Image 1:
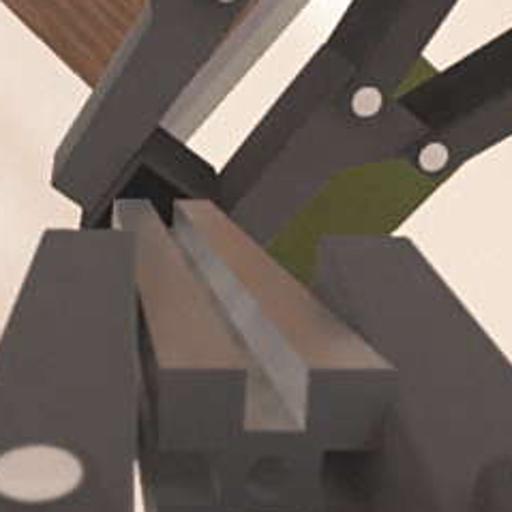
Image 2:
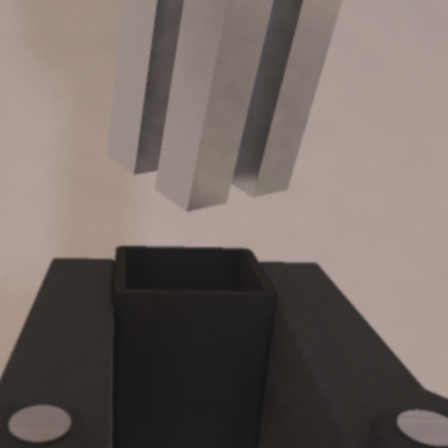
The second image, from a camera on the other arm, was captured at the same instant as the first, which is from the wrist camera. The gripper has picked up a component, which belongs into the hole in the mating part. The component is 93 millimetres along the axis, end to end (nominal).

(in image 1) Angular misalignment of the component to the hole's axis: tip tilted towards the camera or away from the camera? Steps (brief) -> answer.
If it were straight, the component would be seen about 23° from end-on
It's seen about 10° from end-on
Its tail end leans 23 - 10 = 13° towards the camera, so its tip points away from the camera
=> Away
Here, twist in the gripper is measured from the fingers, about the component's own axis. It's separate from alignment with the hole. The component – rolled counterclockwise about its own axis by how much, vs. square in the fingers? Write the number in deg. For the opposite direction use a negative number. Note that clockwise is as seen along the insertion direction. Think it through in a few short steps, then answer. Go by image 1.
Across its tip, its midline runs from (112, 247) to (207, 248)
Square in the fingers, that would run from (112, 246) to (207, 248)
So it's rolled about 0°
=> 0
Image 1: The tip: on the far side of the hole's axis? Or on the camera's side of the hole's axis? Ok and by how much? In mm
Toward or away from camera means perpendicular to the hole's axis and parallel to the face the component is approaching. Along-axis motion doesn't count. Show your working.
Image 1: tip at (160, 247), hole at (151, 226)
Image 2: tip at (196, 172), hole at (189, 268)
Let g be the gap along the axis, d the offset away from image 1's camera, and s the offset to the right in image 1
s ≈ 1.2 mm
In image 1 it looks 3.3 mm out along the axis: 0.37 g + 0.93 d - 0.01 s = 3.3
In image 2 it looks 11.0 mm out along the axis: 0.95 g + 0.21 d - 0.22 s = 11.0
Solving: g = 12.1 mm, d = -1.3 mm
=> 1.3 mm to the camera's side
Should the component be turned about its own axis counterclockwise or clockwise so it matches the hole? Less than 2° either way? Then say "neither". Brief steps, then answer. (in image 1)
Across its tip, its midline runs from (112, 247) to (207, 248)
Matched to the hole, that would run from (121, 219) to (197, 275)
So it's rolled about 35° counterclockwise
=> Clockwise
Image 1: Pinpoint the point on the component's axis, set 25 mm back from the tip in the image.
(174, 278)
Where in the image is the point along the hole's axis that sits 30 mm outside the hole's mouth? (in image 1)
(154, 305)
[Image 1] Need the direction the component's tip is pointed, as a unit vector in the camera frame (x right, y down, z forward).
[-0.06, -0.28, 0.96]
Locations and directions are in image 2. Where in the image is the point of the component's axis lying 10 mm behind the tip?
(213, 83)
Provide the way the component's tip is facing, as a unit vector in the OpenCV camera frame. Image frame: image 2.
[-0.13, 0.78, 0.61]
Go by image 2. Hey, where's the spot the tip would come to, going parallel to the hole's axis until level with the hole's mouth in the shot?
(190, 272)
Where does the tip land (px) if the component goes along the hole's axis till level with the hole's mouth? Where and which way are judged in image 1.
(158, 219)
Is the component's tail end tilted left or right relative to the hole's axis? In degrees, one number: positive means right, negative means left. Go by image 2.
+7
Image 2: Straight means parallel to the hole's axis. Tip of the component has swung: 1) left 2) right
1
